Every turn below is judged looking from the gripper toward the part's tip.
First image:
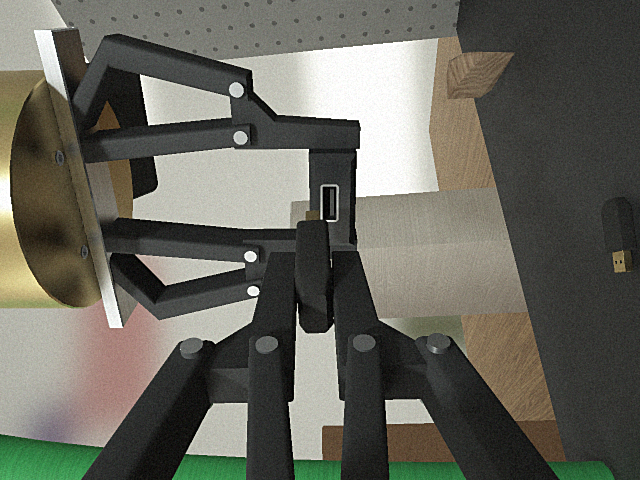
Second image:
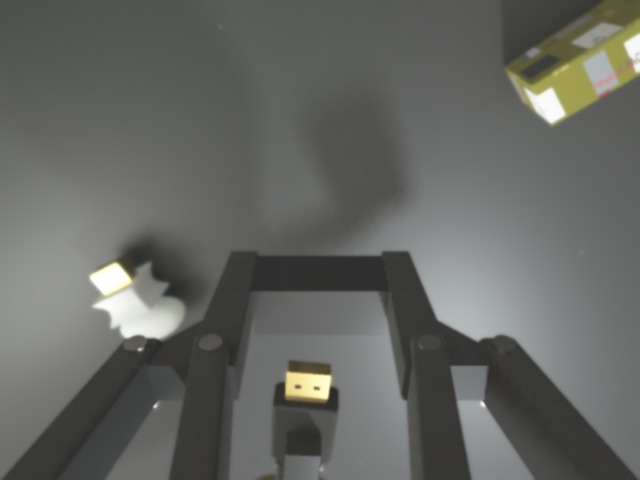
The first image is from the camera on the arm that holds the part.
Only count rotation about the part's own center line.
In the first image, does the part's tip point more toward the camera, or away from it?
away
